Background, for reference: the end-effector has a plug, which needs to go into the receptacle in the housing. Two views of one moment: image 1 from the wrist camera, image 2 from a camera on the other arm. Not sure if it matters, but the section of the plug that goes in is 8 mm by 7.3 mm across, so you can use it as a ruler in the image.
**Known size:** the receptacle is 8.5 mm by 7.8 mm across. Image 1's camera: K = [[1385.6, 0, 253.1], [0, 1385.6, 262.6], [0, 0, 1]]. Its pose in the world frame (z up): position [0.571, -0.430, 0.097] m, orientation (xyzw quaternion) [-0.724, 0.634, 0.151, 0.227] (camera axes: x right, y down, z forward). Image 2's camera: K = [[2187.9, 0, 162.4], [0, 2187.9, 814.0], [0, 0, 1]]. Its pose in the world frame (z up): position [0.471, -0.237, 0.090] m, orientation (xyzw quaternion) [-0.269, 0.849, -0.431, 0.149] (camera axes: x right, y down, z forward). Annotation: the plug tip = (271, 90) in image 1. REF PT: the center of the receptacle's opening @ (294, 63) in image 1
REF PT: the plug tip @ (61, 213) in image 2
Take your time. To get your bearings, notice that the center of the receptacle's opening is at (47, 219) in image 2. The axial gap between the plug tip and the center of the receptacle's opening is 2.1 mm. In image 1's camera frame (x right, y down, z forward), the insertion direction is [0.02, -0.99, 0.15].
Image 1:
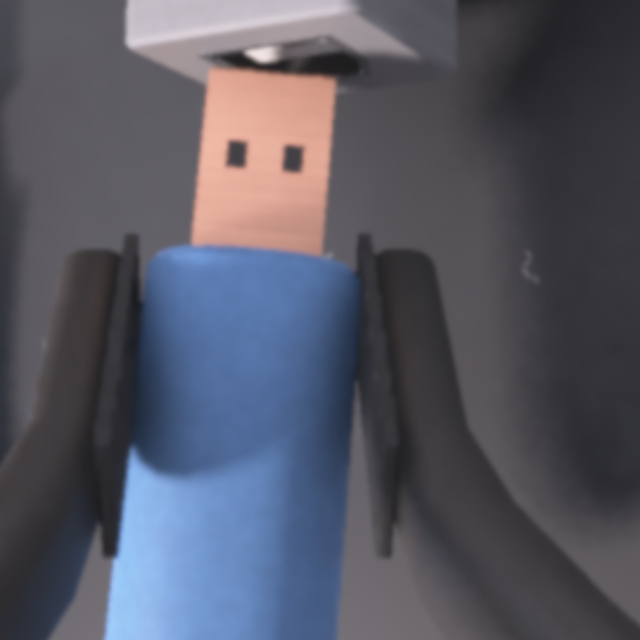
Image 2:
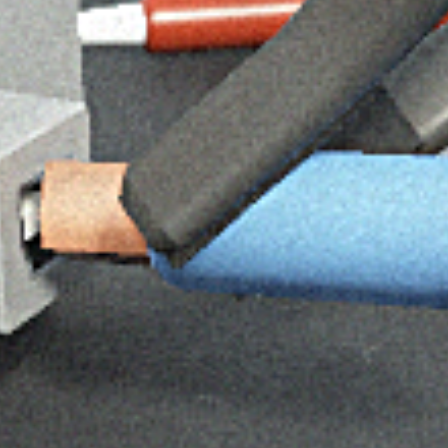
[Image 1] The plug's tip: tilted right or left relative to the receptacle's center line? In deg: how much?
Right, 4°
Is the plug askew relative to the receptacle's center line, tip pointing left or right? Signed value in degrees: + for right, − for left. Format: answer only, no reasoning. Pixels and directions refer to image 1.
+4
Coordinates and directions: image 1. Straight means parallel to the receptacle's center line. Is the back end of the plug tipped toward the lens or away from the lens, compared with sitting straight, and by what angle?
Toward the lens, 5°
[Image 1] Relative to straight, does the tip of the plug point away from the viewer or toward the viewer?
away
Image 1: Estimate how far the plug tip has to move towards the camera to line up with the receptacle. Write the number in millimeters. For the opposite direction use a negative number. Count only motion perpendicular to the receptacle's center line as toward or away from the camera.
-0.6
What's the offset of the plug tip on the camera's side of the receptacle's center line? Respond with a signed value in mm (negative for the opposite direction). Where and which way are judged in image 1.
+0.6
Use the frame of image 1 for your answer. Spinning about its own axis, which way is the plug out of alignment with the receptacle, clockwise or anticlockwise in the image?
It's out clockwise.
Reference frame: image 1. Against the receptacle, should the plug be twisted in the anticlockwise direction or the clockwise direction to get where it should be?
anticlockwise
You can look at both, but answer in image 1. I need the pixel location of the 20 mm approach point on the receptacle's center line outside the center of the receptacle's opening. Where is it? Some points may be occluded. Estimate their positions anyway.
(288, 364)
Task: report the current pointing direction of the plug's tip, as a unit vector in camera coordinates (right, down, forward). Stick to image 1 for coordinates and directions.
[0.09, -0.97, 0.23]
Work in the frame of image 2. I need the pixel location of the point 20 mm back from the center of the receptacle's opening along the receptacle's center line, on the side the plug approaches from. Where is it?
(250, 253)
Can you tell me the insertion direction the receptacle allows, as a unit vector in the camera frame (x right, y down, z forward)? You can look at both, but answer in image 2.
[-0.89, -0.25, 0.38]
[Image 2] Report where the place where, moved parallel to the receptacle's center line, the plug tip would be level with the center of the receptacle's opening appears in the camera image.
(41, 209)
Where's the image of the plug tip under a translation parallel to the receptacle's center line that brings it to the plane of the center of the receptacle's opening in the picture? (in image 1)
(272, 60)
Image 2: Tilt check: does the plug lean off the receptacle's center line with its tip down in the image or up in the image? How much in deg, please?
Down, 5°
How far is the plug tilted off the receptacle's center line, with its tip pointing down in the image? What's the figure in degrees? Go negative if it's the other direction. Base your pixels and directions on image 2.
+5
